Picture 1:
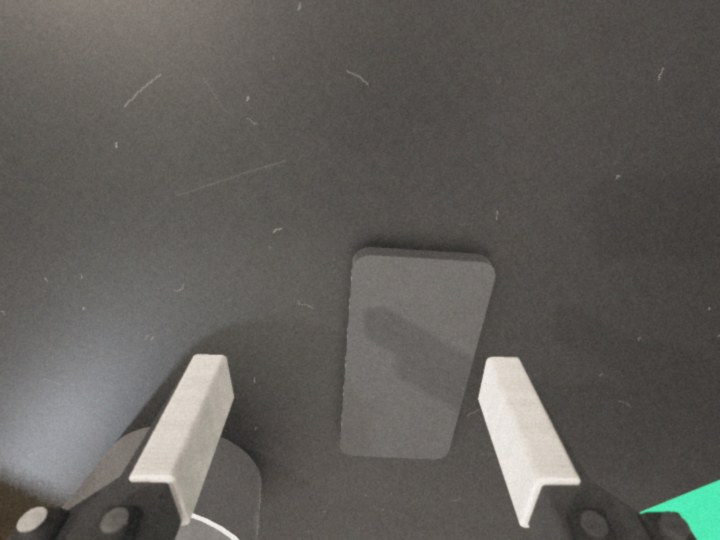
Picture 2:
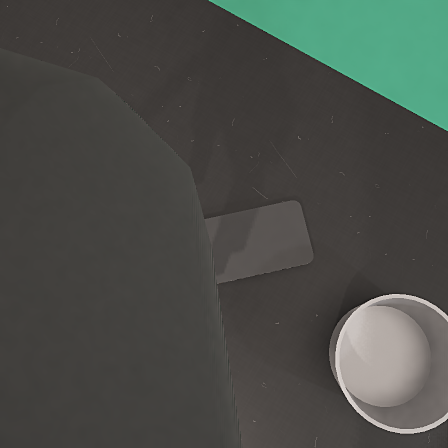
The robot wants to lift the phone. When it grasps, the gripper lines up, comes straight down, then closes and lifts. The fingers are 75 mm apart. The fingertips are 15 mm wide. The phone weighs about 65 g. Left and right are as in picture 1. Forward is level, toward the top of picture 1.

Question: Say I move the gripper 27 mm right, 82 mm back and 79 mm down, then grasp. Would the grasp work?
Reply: Yes

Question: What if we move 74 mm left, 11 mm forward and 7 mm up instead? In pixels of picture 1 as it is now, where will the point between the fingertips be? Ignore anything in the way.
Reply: (83, 365)

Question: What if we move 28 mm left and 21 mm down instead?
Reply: (275, 334)

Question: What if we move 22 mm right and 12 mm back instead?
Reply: (427, 405)

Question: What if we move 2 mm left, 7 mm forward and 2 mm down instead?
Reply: (349, 356)

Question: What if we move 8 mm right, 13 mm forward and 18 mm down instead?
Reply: (380, 308)

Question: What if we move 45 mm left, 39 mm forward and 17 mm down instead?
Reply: (201, 234)

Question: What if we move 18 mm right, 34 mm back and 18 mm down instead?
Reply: (403, 409)

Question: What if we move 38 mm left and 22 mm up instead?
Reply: (203, 440)
